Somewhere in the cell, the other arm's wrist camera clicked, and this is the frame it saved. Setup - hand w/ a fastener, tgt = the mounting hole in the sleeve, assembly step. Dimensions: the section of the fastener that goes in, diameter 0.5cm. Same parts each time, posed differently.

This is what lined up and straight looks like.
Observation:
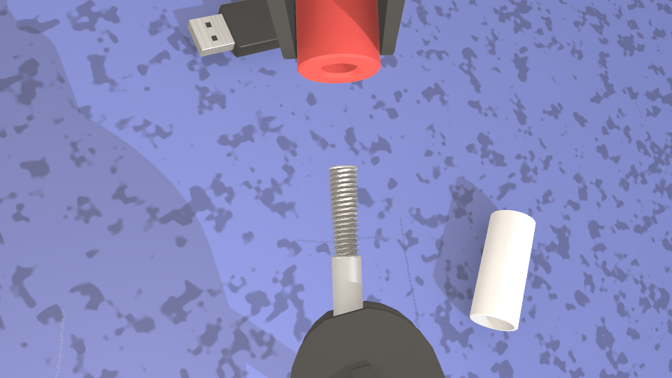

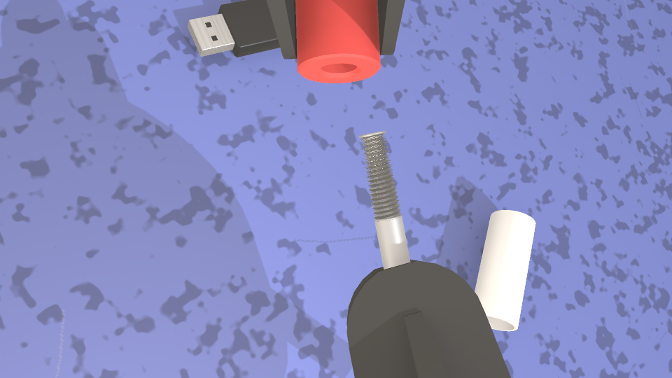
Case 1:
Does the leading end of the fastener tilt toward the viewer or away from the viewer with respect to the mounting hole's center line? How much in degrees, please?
toward, 11°
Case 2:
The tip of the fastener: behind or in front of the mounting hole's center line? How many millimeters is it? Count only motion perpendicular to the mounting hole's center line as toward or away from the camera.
behind, 2 mm
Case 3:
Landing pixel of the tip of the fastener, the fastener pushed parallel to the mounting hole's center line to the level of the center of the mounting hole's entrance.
(369, 73)

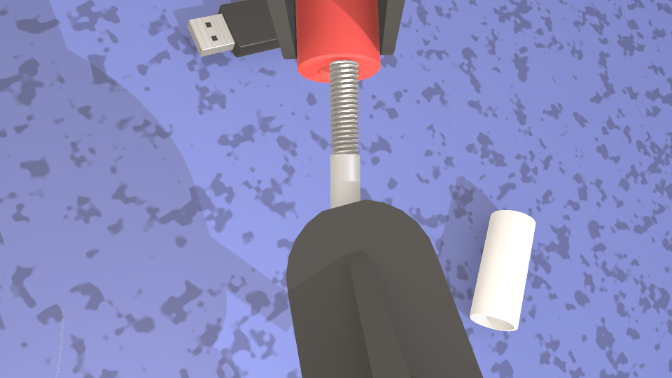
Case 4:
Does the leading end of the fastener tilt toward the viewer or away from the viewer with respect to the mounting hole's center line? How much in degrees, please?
toward, 7°
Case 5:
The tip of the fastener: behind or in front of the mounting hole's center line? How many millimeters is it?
in front, 5 mm
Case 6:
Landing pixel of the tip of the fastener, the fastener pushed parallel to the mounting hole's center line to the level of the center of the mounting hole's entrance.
(343, 60)

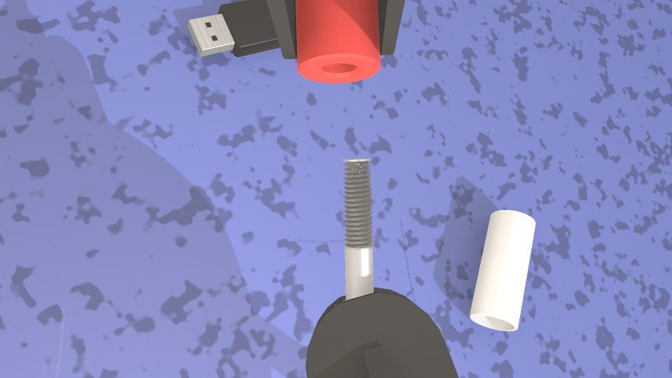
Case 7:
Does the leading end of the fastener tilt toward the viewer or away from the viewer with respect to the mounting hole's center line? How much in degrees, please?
toward, 11°
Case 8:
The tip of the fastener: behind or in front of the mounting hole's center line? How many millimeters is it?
0 mm
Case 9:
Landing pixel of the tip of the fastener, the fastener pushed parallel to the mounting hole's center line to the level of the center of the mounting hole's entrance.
(353, 70)

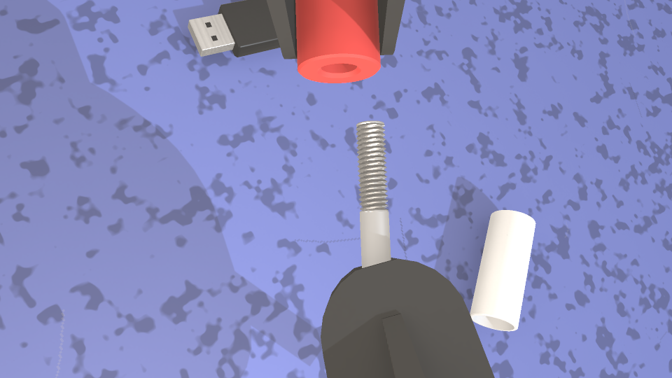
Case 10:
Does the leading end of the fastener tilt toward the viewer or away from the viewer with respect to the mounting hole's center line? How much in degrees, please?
0°
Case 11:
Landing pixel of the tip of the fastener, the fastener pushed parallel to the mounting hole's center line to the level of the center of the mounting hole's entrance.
(367, 70)

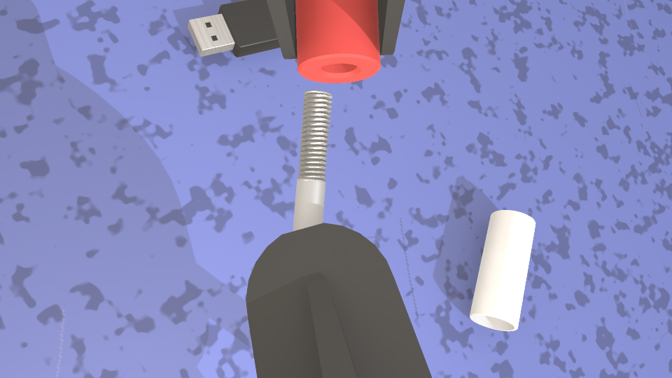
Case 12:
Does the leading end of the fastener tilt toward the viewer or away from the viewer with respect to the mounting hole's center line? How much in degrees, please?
toward, 2°
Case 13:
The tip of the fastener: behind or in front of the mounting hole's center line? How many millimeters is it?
0 mm
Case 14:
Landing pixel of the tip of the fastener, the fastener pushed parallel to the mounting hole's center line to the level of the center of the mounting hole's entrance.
(317, 71)

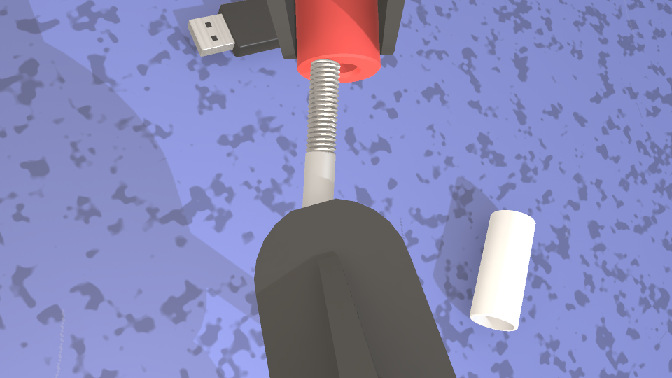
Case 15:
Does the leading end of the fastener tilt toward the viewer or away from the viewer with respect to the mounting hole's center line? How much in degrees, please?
0°
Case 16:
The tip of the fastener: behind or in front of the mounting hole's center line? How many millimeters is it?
in front, 5 mm
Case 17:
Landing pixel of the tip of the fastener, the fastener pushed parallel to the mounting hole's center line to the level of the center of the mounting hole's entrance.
(325, 62)

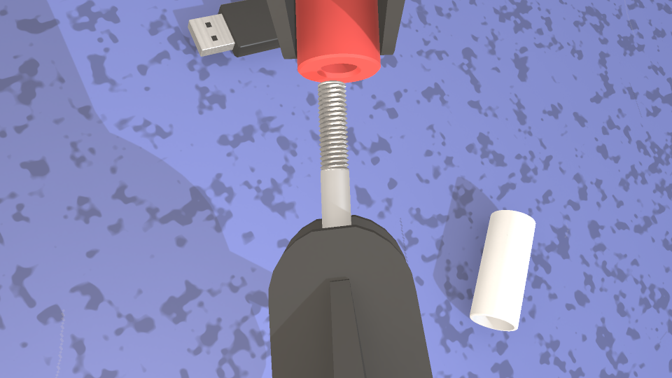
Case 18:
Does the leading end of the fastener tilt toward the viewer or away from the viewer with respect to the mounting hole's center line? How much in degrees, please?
0°
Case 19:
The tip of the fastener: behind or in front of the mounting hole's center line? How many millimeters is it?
0 mm
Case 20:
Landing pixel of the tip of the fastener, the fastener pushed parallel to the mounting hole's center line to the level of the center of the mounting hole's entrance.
(331, 71)
